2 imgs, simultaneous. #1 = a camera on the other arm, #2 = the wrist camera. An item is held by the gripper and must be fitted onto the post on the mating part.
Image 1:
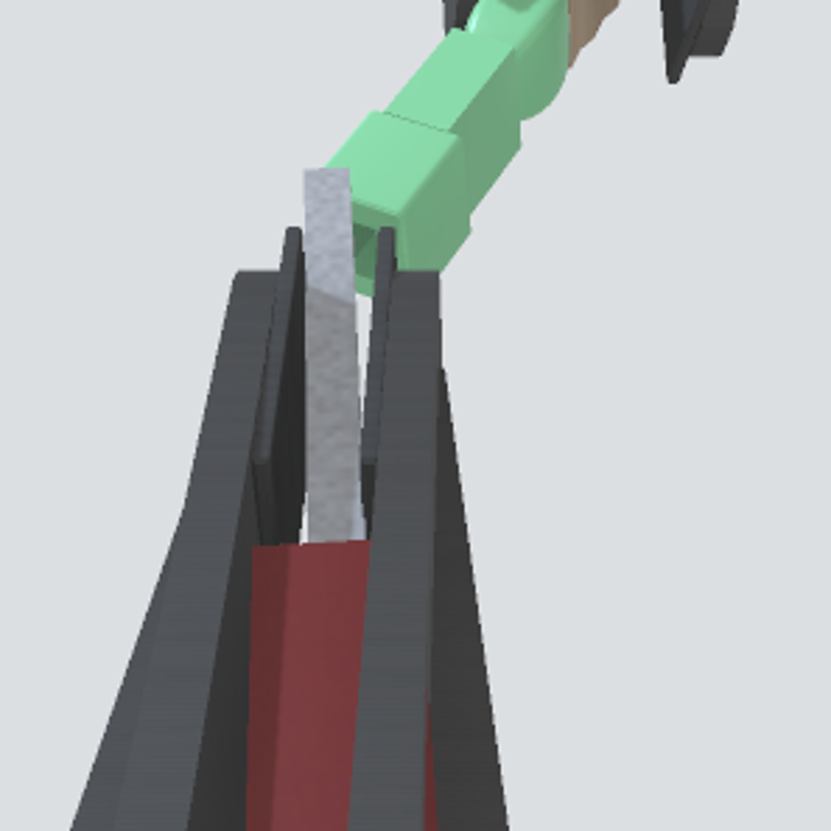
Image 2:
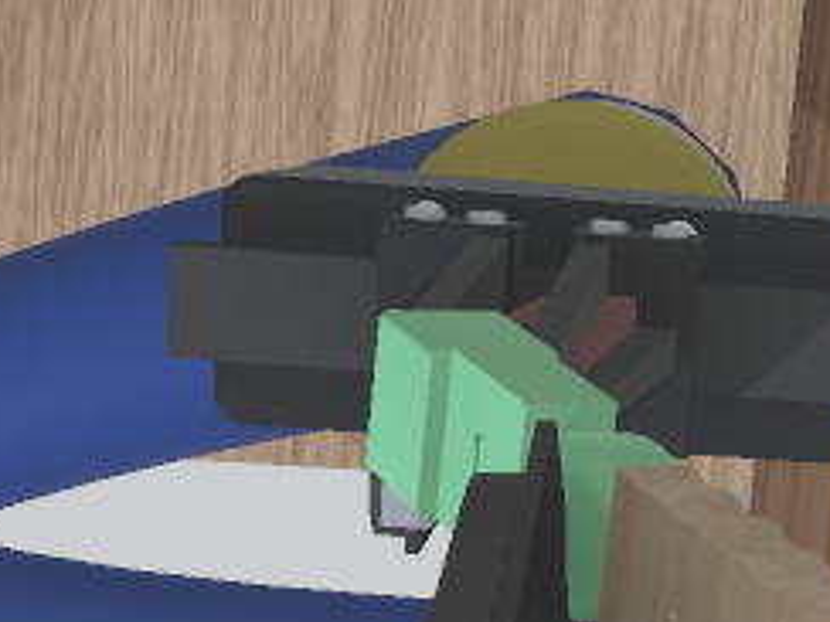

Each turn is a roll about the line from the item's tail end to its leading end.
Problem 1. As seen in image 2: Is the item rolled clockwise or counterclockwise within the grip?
clockwise
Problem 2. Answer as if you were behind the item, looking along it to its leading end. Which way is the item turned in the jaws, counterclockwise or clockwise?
clockwise
